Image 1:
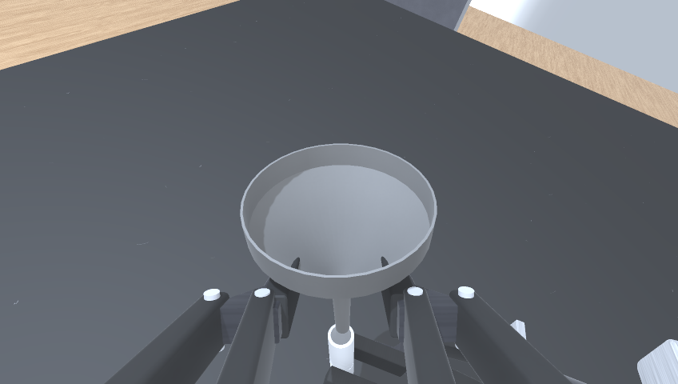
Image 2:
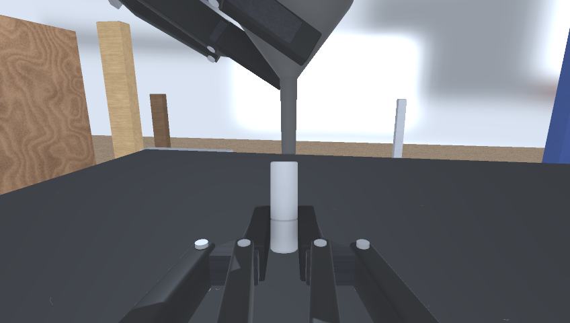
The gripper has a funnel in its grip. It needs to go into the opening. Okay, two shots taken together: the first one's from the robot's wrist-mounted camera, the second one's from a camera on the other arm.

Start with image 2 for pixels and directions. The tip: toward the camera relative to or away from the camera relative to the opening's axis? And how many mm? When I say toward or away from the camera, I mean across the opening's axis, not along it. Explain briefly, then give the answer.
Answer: Image 2: tip at (288,154), opening at (284,161)
Image 1: tip at (342,326), opening at (340,334)
Let g be the gap along the axis, d the offset away from image 2's camera, and s the offset to the right in image 2
s ≈ 2.2 mm
In image 2 it looks 3.8 mm out along the axis: 1.0 g - 0.04 d = 3.8
In image 1 it looks 0.9 mm across the axis (right is positive): -0.95 d + 0.3 s = 0.9
Solving: g = 3.8 mm, d = -0.3 mm
Answer: Toward, 0.3 mm
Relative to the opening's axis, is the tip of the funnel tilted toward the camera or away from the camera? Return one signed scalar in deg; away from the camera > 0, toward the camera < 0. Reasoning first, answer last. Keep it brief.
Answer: Tip at (288,154)
50 mm back along its center line: (288,52)
If it were straight, that would be at (288,52)
The difference has a component of 0.0 px away from the camera
At about 0.83 px/mm, that's 0.0 / 0.83 = 0.0 mm
Its back end leans asin(0.0 / 50) = 0° that way
Answer: 0
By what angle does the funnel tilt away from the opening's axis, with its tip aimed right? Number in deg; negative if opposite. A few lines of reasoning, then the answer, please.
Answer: Tip at (288,154)
50 mm back along its center line: (288,52)
If it were straight, that would be at (288,52)
The difference has a component of 0.0 px right
At about 2.04 px/mm, that's 0.0 / 2.04 = 0.0 mm
Its back end leans asin(0.0 / 50) = 0° that way
Answer: 0
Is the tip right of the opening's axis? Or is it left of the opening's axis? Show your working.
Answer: Tip at (288,154), opening at (284,161)
Gap along the axis ≈ 3.8 mm
Pushed straight in, it lands at (288,161)
Its miss has a component of 4.5 px right
Scale that way ≈ 2.07 px/mm
Offset = 4.5 / 2.07 = 2.2 mm
Answer: Right
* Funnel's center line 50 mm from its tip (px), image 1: (340,263)
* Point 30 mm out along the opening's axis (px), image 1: (339,300)
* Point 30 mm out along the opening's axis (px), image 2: (284,100)
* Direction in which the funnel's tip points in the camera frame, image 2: [0.00, 1.00, -0.04]
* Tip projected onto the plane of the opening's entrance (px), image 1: (342,330)
